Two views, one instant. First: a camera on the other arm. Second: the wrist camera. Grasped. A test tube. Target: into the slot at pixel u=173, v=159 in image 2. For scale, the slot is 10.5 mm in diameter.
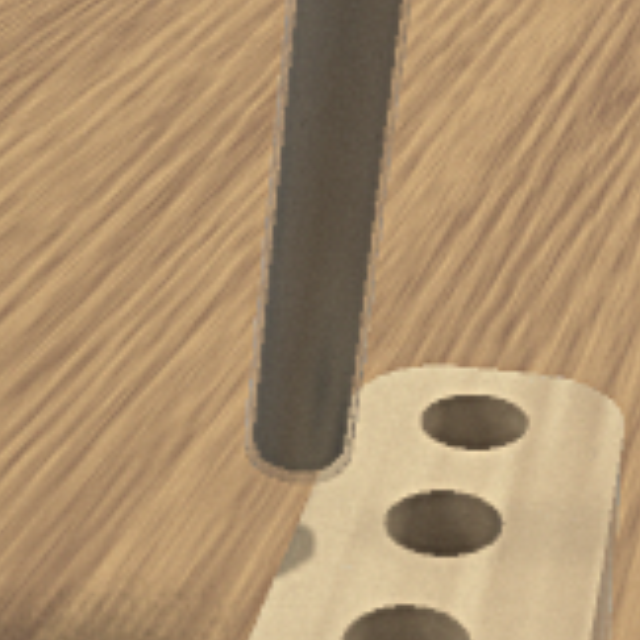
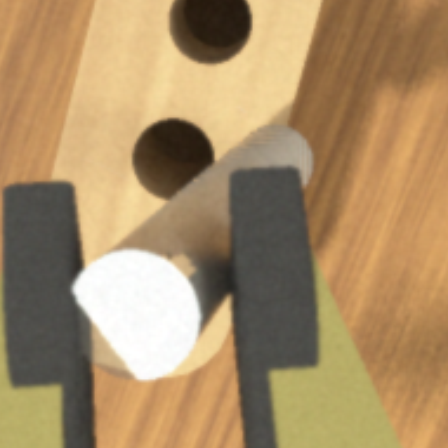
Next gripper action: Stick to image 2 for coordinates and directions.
Tilt the test tube's rear end 7° right, pivoting on its leading end. Move the test tube 12.8 mm left and 0.8 mm down in the image. Then push it straight in.

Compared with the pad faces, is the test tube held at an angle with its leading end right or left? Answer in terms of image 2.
right
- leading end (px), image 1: [297, 457]
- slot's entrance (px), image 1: [443, 522]
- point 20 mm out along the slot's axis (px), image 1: [447, 323]
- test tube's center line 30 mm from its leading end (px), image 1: [334, 132]
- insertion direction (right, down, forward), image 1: [0.01, 0.87, 0.49]
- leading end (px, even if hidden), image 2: [275, 161]
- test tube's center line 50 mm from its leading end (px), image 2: [210, 232]
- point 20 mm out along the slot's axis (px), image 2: [163, 181]
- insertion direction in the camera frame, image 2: [0.03, -0.21, 0.98]
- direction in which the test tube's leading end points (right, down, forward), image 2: [0.15, -0.22, 0.96]
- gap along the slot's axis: 7.8 mm
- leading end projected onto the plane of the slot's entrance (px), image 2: [275, 154]
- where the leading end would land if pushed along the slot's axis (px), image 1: [299, 533]

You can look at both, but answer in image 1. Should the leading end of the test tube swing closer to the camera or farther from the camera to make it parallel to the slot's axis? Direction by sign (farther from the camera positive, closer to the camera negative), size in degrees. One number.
1
